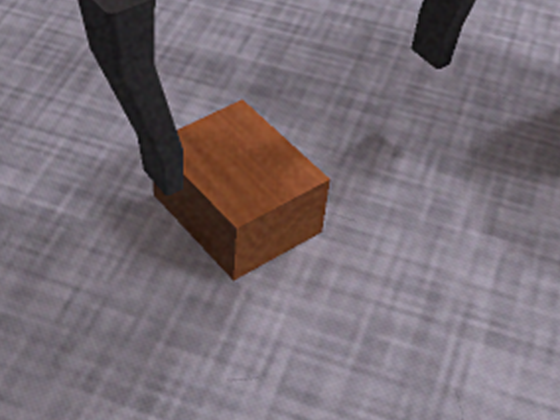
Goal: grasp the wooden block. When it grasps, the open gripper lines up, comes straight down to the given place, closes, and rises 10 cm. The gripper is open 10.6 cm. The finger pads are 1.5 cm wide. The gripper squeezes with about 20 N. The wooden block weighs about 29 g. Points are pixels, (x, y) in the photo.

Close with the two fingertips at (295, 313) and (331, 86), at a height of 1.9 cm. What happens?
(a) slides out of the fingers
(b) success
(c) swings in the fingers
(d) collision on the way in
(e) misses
a
